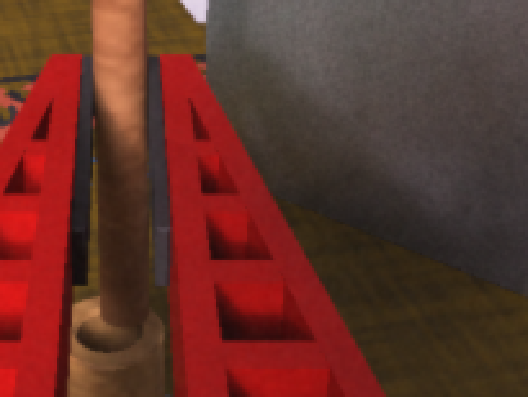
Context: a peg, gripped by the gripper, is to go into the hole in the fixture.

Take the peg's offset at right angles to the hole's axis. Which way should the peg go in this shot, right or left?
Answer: It should go left.
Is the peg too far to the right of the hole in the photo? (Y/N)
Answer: Y
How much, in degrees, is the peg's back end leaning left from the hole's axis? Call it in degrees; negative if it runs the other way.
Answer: 0
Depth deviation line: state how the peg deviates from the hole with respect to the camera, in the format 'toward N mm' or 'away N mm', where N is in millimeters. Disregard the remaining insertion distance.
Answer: away 1 mm
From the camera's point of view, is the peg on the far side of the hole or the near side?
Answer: The far side
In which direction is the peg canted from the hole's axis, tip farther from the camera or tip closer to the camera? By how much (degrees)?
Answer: 0°
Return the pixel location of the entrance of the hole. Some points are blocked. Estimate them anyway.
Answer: [107, 329]
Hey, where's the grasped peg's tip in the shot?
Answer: [124, 312]
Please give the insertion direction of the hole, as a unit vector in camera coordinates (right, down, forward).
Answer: [0.02, 0.91, 0.41]
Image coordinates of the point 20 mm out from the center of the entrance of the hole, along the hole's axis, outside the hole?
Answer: [104, 194]
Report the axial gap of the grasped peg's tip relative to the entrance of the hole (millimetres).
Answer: 1 mm
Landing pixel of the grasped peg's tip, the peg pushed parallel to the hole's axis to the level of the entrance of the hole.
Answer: [125, 321]
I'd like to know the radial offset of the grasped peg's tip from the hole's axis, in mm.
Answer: 3 mm
